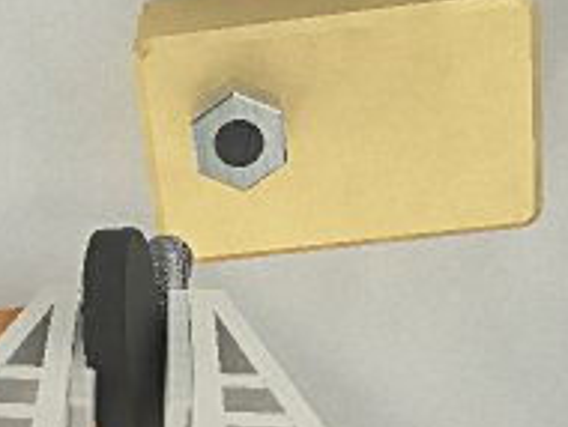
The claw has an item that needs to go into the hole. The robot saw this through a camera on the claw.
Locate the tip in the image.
(166, 258)
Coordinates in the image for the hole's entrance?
(239, 143)
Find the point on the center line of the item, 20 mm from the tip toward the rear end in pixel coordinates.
(139, 343)
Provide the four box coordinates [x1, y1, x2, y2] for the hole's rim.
[213, 119, 264, 167]
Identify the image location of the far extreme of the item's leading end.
(167, 283)
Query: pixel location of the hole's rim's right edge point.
(264, 143)
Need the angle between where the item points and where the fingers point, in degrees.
7
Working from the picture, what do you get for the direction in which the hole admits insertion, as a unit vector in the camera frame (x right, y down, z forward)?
[0.05, -0.45, 0.89]
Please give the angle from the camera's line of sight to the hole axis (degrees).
19
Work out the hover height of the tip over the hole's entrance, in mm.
41
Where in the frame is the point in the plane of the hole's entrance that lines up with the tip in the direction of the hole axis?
(175, 134)
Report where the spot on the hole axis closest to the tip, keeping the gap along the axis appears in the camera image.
(246, 270)
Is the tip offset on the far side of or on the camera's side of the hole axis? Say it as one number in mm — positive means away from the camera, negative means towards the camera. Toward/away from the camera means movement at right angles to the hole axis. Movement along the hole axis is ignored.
-1
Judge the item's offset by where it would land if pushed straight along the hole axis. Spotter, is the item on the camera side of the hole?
Yes
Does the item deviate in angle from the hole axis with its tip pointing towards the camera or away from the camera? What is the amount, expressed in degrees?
0°
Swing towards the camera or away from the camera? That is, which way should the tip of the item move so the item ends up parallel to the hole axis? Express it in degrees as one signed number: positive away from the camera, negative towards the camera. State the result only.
0
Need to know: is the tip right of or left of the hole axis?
Left
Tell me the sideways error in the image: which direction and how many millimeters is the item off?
Left, 8 mm
